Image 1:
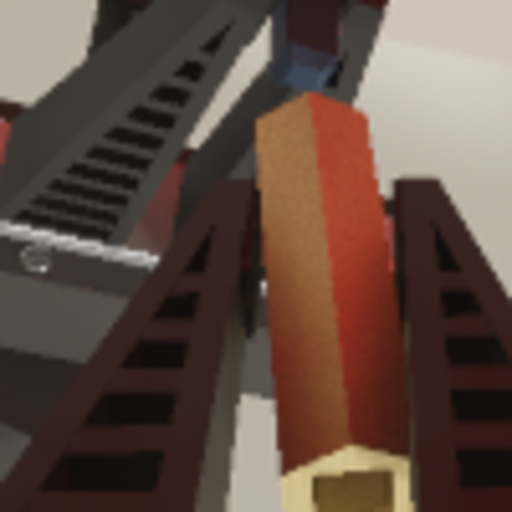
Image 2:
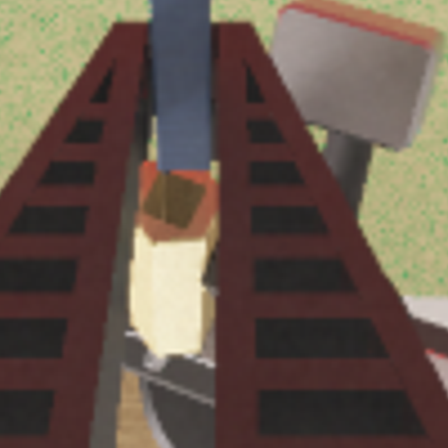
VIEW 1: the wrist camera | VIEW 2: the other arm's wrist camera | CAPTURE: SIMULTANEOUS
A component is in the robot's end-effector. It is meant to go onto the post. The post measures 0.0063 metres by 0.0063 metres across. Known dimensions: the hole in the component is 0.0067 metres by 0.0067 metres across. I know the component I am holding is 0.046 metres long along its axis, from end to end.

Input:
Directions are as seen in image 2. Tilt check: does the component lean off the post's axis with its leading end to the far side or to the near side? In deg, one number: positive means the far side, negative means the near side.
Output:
-12
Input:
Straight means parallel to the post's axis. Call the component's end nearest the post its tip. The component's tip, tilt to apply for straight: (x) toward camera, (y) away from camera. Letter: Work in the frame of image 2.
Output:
y
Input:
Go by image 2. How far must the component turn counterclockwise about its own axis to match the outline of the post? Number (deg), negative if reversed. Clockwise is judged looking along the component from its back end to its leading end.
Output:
-26
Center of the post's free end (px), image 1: x=302, y=77
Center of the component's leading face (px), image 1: x=312, y=139
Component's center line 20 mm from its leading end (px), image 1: x=327, y=272
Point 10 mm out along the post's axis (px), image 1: x=300, y=147
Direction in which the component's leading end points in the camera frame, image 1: [-0.10, -0.71, 0.70]
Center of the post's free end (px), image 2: x=183, y=157
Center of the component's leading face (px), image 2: x=173, y=199
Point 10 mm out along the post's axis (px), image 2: x=184, y=205
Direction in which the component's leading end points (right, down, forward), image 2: [0.04, -0.50, -0.86]
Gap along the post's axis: 8.4 mm
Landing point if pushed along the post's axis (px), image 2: x=172, y=158
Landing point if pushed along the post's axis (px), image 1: x=313, y=81
